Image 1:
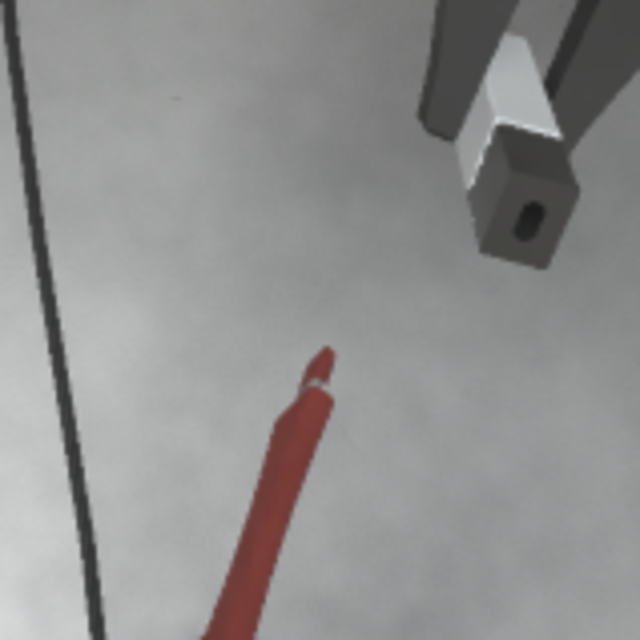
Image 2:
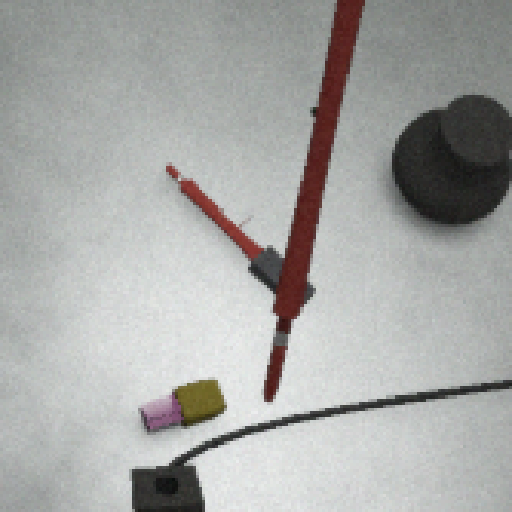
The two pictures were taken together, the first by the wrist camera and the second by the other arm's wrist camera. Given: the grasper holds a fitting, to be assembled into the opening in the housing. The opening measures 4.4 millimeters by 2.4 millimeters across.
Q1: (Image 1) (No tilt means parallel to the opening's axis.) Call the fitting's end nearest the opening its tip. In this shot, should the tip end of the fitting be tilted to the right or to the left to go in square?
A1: It should be tilted to the left.

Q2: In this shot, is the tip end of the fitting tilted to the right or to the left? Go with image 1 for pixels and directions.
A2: It's tilted to the right.

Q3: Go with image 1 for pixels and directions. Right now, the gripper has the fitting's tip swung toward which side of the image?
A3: Right

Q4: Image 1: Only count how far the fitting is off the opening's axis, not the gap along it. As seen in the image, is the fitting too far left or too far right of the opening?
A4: Too far left

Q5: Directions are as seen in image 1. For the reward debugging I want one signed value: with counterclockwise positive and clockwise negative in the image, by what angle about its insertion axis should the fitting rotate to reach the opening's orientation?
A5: 19.2°

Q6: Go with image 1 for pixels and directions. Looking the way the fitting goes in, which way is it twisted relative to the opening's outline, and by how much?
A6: Clockwise, 19.2°

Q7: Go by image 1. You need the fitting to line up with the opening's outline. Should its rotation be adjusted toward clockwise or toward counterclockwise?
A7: It should be adjusted toward counterclockwise.

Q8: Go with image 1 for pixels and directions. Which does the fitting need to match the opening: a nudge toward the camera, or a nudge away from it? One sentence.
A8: It needs a nudge toward the camera.

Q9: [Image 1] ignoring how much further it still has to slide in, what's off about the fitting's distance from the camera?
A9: it's too far
